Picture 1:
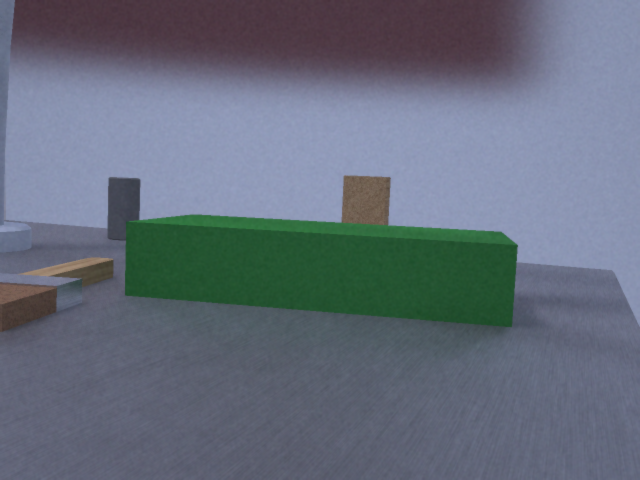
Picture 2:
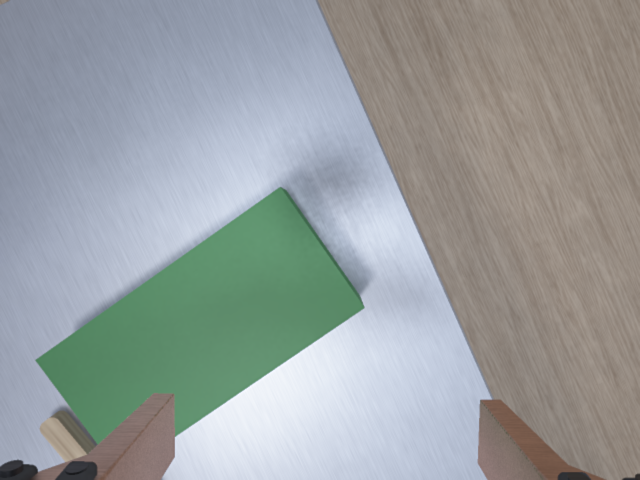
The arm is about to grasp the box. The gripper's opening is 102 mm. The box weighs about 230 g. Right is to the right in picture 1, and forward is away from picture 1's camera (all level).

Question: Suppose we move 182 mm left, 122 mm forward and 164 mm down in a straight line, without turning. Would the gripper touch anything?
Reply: Yes
